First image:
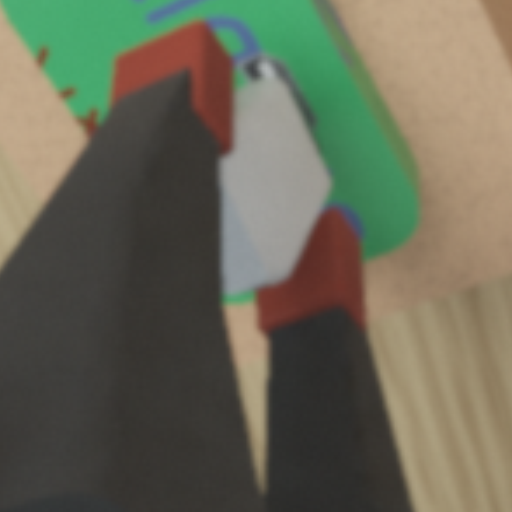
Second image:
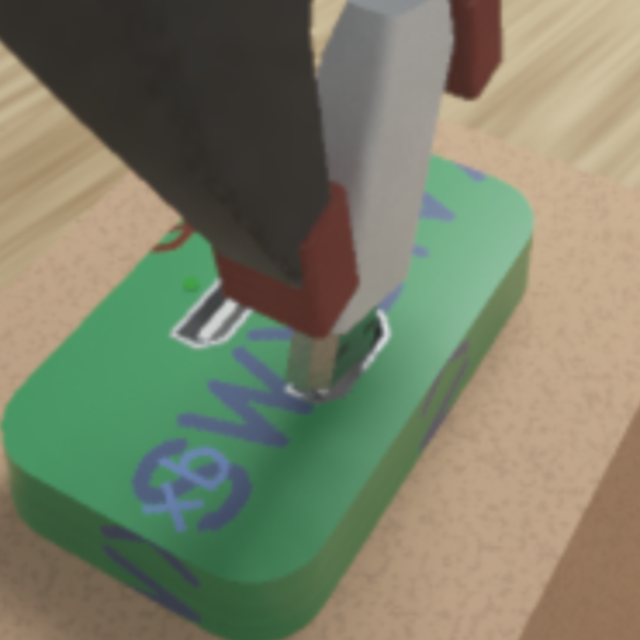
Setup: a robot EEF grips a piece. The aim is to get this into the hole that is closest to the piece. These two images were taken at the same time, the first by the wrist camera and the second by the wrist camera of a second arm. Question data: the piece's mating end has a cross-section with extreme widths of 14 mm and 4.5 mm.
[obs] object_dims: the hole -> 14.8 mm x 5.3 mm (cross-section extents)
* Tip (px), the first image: (293, 123)
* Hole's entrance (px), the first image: (281, 99)
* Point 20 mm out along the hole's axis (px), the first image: (271, 177)
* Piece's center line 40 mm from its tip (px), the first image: (229, 222)
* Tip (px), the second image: (332, 362)
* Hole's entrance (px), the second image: (344, 354)
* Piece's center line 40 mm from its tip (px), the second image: (391, 32)
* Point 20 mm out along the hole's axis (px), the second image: (345, 224)
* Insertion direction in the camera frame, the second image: [0.01, 0.84, 0.54]
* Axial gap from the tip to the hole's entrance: 2.1 mm
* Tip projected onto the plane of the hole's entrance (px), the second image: (332, 375)
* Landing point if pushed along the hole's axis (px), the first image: (294, 116)
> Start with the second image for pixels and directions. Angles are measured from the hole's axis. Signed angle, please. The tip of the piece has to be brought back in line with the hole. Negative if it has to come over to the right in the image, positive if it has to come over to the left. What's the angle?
-8°
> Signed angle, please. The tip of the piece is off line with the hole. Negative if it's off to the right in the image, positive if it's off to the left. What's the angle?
8°
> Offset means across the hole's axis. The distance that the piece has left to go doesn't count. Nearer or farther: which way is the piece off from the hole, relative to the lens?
Nearer
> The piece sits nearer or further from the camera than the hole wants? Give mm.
Nearer, 3.0 mm.
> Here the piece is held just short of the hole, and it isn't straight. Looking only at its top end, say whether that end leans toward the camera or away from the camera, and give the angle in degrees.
Away from the camera, 14°
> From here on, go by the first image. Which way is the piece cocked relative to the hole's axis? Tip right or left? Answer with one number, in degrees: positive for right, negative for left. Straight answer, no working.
9
